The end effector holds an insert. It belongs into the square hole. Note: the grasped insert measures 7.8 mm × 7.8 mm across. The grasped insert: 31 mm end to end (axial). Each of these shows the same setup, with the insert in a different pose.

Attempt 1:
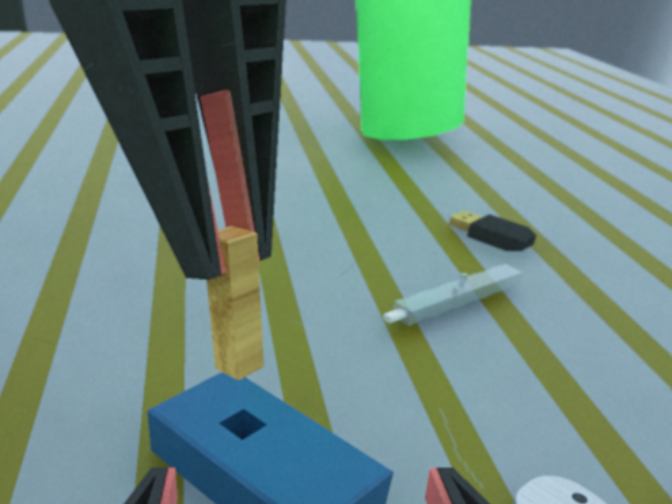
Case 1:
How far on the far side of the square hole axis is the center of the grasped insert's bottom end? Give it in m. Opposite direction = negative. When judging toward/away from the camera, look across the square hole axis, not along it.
-0.006
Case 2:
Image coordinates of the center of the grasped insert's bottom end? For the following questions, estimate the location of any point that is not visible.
(239, 369)
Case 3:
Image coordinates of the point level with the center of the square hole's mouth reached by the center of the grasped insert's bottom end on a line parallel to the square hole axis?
(238, 438)

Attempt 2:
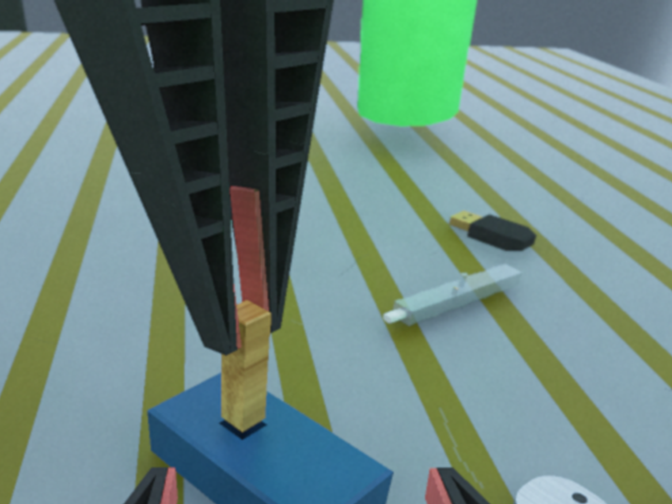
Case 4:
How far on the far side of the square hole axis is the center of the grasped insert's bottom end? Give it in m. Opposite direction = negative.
0.000
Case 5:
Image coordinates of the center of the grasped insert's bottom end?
(243, 418)
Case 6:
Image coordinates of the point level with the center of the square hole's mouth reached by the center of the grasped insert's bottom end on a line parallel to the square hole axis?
(243, 424)

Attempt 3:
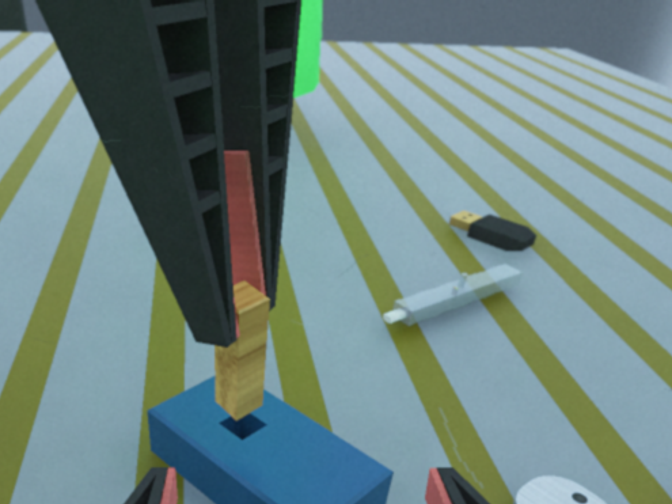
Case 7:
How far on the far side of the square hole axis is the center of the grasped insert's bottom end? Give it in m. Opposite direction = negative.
-0.008
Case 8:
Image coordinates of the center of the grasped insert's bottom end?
(238, 404)
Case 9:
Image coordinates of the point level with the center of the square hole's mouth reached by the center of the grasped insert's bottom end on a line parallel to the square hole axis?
(237, 444)

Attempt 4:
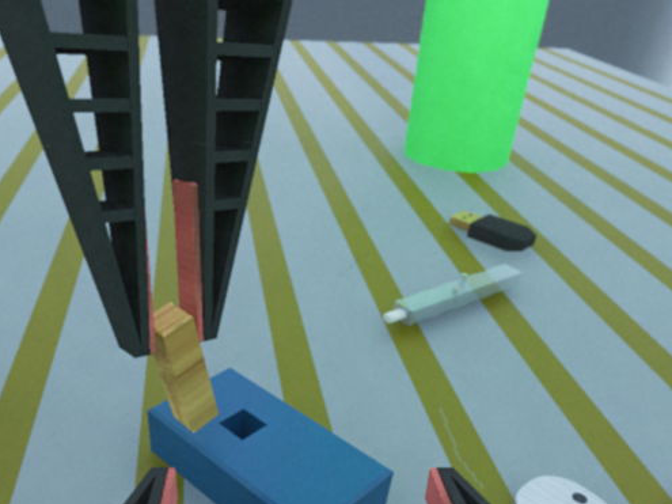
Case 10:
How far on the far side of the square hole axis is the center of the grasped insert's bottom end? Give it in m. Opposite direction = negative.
-0.004
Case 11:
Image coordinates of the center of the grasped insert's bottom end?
(196, 416)
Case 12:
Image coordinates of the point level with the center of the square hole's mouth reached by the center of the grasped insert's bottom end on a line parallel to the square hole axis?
(197, 435)

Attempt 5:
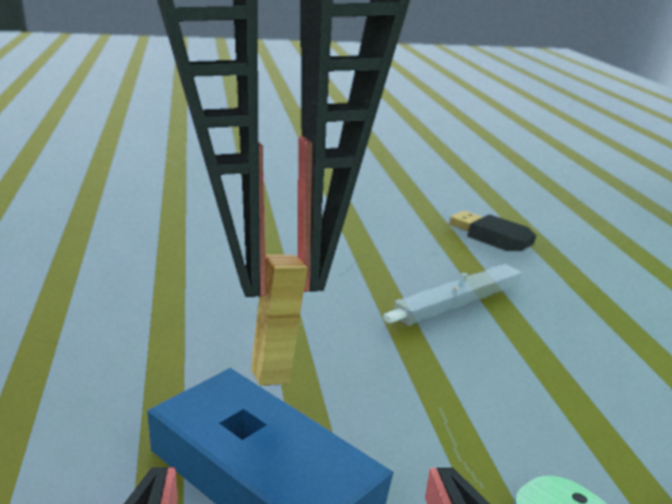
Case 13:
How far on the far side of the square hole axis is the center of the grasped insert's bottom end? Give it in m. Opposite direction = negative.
0.007
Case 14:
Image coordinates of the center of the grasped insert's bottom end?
(269, 377)
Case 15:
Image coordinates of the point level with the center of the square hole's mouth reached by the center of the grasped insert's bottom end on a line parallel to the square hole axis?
(267, 408)

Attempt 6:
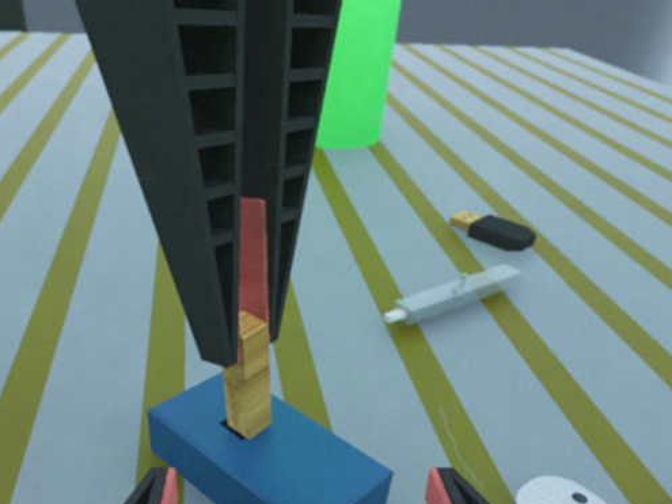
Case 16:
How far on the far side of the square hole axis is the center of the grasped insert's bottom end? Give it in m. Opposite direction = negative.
-0.001
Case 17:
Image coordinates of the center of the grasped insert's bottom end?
(249, 425)
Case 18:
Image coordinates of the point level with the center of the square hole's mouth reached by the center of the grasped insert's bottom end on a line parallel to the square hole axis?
(249, 426)

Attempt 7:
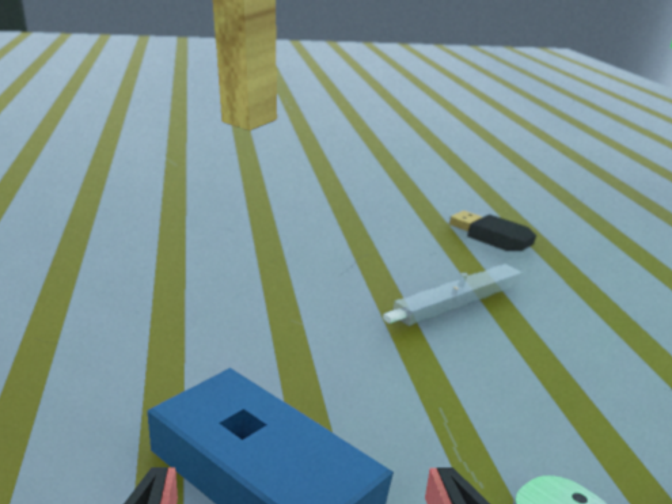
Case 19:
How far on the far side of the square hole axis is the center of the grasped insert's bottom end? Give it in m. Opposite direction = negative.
0.011
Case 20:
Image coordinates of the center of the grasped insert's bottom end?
(249, 122)
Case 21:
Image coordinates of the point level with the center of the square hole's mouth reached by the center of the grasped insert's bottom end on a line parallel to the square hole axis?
(242, 397)

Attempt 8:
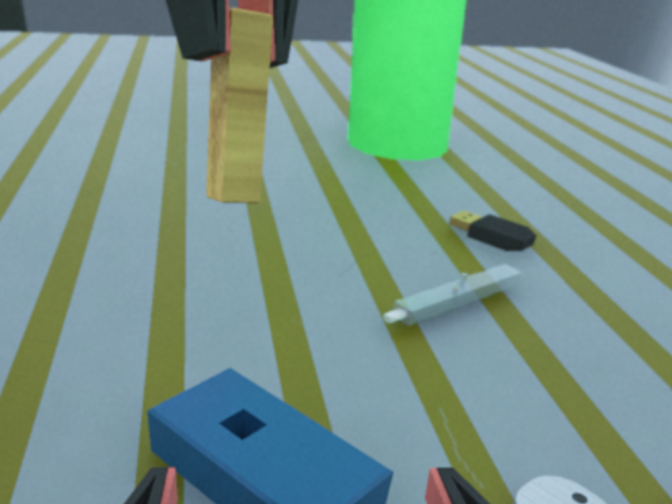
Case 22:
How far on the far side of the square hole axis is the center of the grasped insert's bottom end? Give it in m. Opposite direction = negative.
-0.002
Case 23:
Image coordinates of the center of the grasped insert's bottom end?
(232, 200)
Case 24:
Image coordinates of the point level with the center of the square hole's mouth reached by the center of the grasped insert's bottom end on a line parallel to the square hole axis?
(229, 429)
